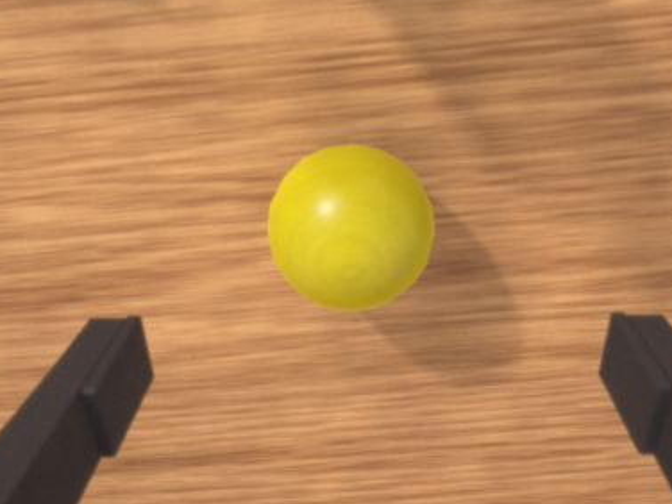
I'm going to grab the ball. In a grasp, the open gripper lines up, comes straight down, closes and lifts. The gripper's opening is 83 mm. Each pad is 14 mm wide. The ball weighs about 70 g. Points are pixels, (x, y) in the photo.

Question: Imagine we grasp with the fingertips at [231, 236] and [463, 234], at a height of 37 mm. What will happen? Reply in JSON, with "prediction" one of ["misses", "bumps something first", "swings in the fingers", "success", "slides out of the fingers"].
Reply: {"prediction": "success"}
